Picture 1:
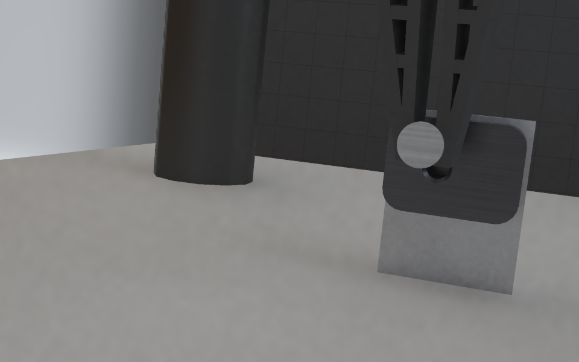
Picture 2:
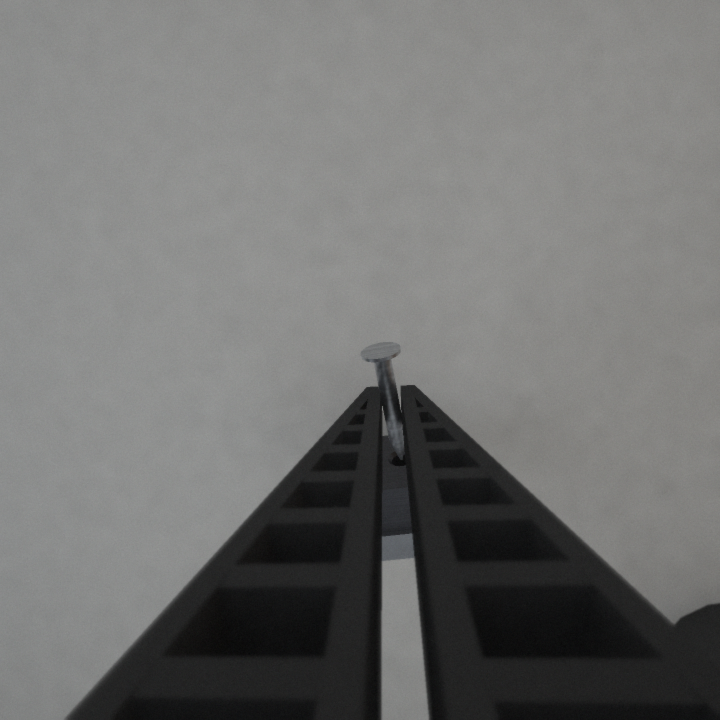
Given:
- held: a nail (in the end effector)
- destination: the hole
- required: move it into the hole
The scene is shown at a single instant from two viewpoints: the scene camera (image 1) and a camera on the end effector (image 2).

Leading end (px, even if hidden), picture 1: (436,138)
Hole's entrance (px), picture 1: (437,168)
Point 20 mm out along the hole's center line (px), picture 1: (428,173)
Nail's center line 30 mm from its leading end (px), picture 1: (424,143)
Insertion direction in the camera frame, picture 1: [0.31, -0.09, 0.95]
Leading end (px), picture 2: (401,459)
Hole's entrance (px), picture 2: (401,457)
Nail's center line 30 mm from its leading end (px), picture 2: (385,377)
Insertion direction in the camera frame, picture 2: [0.18, 0.90, 0.40]
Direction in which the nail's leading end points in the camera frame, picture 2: [0.19, 0.90, 0.39]
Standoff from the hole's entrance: 7 mm
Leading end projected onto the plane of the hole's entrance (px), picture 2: (404,475)
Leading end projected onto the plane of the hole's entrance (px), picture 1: (439,137)

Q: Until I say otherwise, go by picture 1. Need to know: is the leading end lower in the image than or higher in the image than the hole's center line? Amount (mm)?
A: Higher, 10 mm

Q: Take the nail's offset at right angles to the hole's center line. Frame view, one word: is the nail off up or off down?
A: up

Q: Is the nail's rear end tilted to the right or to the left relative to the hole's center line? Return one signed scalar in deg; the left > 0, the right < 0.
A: -0.9
